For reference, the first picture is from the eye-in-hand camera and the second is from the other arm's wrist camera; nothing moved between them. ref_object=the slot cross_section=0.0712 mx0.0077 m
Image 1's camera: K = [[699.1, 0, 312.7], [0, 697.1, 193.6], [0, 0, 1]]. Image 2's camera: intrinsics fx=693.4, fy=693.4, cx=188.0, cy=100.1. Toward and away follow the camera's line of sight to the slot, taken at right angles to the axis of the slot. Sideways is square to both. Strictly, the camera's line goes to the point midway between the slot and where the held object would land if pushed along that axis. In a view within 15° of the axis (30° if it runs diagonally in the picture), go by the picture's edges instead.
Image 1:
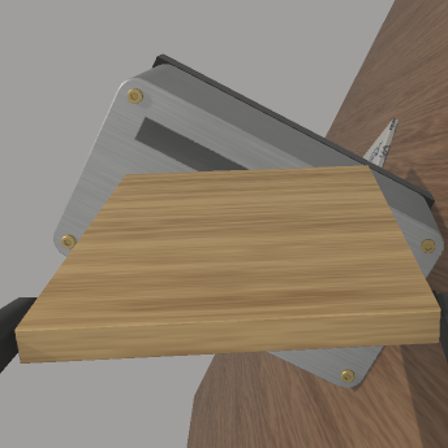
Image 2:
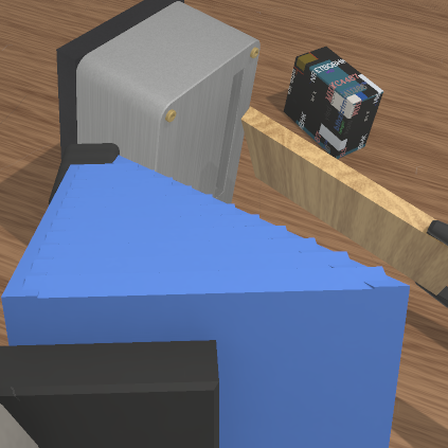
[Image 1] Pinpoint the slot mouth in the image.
(246, 182)
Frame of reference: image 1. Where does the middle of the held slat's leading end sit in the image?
(248, 179)
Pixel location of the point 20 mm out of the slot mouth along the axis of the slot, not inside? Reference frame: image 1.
(238, 201)
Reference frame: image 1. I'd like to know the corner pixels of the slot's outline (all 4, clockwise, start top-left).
(145, 117), (354, 223), (343, 244), (134, 139)
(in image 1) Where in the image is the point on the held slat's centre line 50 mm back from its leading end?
(241, 243)
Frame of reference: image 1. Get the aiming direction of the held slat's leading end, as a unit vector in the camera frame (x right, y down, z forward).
[-0.06, -0.30, 0.95]
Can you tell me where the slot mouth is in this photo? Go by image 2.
(228, 138)
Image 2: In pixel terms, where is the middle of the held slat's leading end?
(252, 145)
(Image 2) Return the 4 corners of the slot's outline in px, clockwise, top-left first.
(233, 76), (245, 67), (223, 191), (213, 200)
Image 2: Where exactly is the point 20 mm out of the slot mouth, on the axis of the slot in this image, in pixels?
(267, 161)
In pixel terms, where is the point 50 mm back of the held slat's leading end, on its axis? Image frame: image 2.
(357, 211)
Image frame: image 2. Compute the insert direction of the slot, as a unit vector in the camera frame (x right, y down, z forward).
[-0.78, -0.45, 0.43]
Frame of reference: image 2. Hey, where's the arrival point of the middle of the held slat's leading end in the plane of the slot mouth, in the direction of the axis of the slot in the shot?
(233, 134)
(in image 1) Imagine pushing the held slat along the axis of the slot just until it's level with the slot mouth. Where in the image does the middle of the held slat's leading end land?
(252, 171)
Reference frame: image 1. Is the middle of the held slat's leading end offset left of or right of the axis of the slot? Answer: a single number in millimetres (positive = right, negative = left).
0.3
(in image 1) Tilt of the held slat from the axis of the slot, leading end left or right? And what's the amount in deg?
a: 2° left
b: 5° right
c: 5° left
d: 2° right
c
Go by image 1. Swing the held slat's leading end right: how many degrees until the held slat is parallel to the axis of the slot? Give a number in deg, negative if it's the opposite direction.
5
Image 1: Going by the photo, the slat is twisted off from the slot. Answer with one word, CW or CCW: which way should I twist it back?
CW
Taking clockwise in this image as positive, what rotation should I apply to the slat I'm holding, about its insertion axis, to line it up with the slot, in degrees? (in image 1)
+29°
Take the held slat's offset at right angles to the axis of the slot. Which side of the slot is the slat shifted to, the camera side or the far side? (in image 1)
The camera side, 3.9 mm.
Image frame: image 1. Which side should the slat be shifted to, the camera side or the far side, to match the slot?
The far side, 3.9 mm.
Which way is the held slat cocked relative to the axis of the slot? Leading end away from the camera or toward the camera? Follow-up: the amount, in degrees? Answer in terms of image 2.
Toward, 4°
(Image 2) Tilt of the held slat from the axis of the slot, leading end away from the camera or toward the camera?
Toward
